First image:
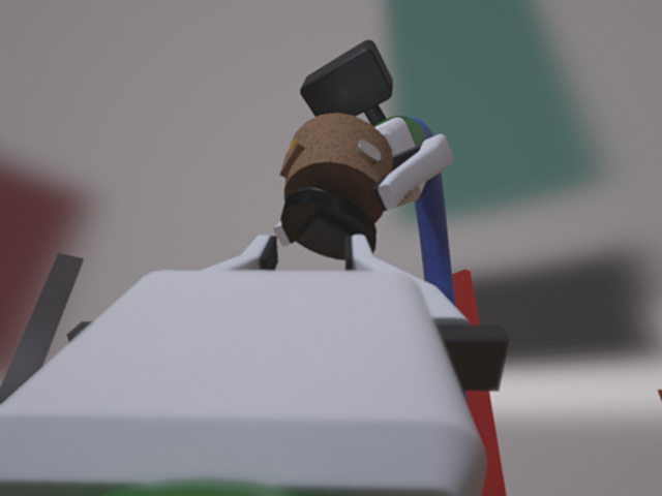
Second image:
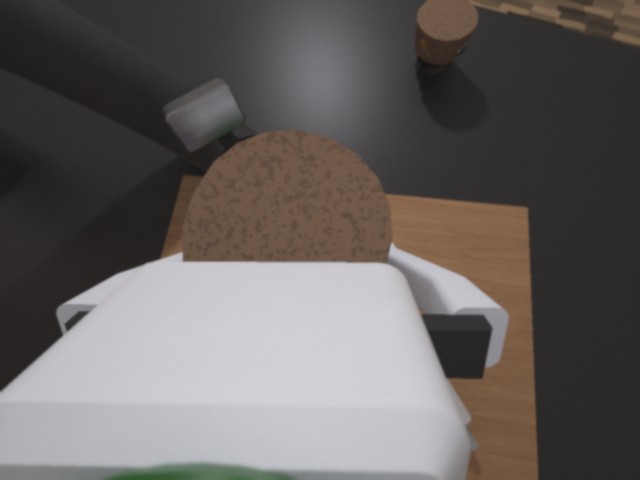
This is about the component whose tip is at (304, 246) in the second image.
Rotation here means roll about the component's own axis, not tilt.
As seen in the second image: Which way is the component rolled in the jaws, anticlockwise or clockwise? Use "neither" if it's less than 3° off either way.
Clockwise
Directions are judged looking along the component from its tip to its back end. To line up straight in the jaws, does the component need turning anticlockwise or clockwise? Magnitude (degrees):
23° clockwise
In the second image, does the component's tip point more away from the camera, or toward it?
Away
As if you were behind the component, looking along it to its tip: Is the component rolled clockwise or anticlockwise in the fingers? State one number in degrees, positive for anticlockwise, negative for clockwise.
-23
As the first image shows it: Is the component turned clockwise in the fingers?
No
